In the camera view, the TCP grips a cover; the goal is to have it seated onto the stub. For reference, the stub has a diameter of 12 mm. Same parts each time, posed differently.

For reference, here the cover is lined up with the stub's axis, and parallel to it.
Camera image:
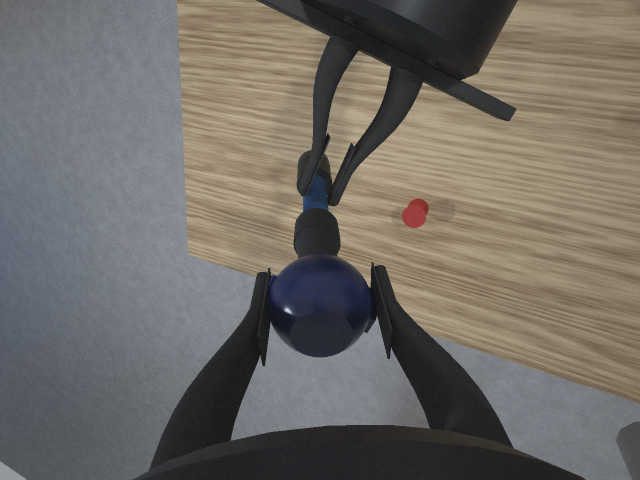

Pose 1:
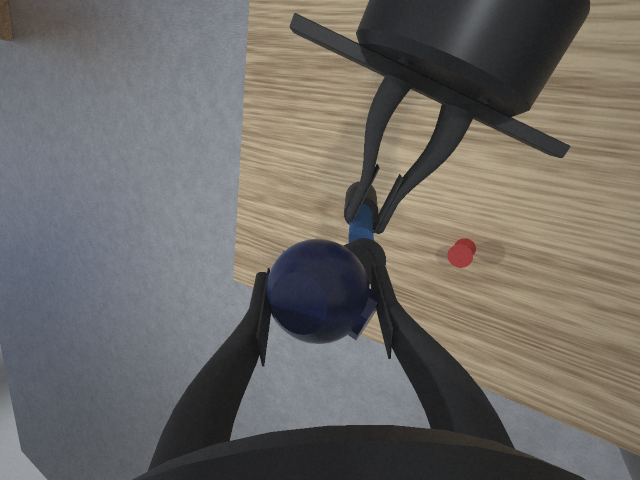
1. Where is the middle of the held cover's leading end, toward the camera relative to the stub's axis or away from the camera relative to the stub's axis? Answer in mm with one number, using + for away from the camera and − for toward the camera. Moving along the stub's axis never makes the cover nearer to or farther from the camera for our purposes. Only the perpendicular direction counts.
1.7

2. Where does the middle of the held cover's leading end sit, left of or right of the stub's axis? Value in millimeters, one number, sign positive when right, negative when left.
1.7
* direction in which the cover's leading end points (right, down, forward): [0.41, -0.15, 0.90]
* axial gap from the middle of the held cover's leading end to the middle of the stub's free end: 16.8 mm
